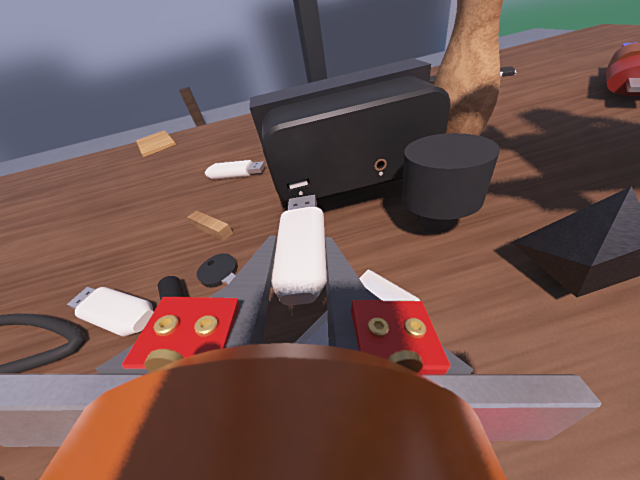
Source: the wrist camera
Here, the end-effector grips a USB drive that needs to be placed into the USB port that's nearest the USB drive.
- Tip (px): (302, 200)
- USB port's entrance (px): (298, 184)
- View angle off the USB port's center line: 30 degrees
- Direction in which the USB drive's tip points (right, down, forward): [-0.02, -0.68, 0.73]
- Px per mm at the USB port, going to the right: 1.9
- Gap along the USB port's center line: 23 mm
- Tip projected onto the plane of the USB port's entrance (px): (297, 176)
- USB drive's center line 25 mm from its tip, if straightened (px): (311, 235)

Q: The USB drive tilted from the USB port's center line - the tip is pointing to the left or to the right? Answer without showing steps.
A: Right

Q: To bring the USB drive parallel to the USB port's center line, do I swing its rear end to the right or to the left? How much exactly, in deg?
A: 9 degrees right

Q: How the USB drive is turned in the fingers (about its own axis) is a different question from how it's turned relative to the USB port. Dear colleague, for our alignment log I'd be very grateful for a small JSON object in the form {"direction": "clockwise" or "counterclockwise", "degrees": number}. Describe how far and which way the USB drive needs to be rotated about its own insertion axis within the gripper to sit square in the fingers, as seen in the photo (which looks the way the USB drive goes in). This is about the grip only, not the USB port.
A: {"direction": "clockwise", "degrees": 14}

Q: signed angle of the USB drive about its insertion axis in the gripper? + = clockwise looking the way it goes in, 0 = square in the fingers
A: -14°

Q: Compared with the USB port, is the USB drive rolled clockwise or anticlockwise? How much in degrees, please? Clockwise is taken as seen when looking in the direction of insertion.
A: 1 degree anticlockwise

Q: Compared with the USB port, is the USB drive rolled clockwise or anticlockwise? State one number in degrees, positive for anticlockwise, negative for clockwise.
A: 1

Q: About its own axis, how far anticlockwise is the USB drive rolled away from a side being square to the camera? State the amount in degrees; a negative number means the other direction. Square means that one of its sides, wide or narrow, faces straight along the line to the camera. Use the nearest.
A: 16

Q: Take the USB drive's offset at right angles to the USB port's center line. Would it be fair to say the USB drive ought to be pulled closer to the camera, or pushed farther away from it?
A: pushed

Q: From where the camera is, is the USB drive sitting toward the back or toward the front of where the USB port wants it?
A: front
